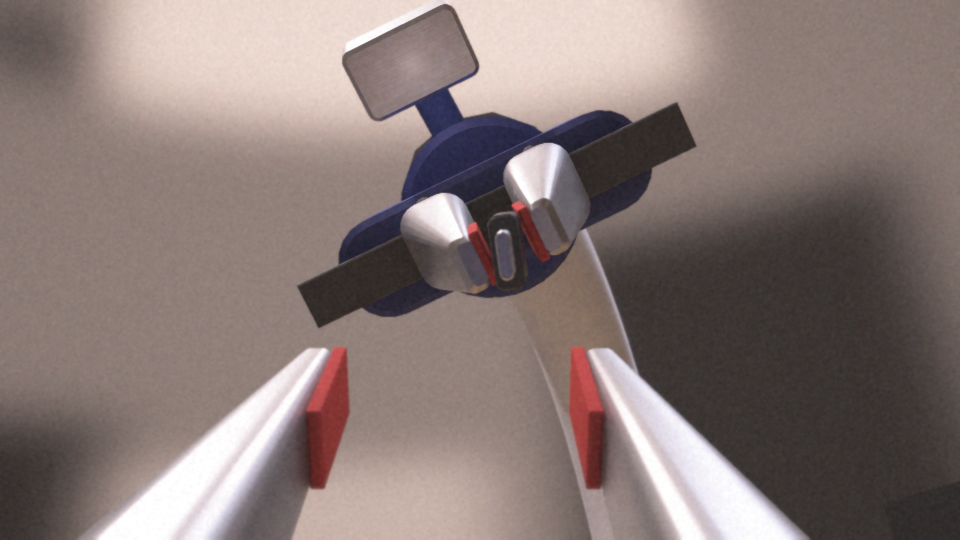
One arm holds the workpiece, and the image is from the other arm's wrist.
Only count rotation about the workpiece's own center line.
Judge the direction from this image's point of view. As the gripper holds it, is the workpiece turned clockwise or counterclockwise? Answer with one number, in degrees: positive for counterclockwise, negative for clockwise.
-18
